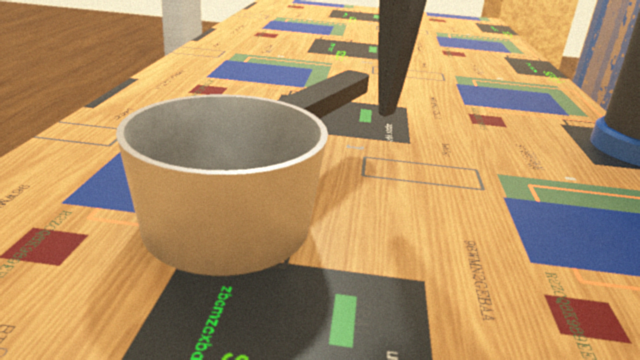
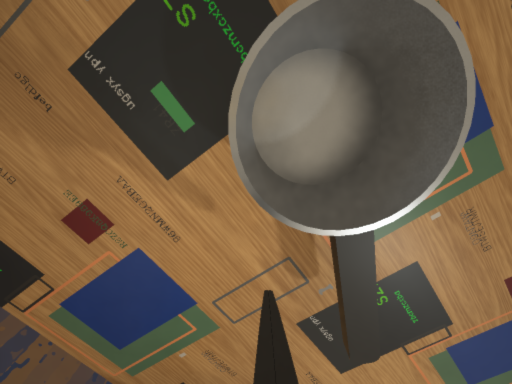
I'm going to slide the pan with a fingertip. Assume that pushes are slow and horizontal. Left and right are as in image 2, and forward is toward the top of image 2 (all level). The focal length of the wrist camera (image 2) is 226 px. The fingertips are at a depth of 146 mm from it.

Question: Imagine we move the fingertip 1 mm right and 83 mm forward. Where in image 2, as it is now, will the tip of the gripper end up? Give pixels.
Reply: (273, 171)

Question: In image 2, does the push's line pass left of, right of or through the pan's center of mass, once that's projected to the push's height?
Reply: Left of it

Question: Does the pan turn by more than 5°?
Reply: Yes.

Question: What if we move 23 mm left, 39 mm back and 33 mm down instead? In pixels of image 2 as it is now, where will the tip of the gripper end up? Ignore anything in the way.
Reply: (237, 301)

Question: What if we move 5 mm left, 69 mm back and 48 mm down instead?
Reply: (258, 313)
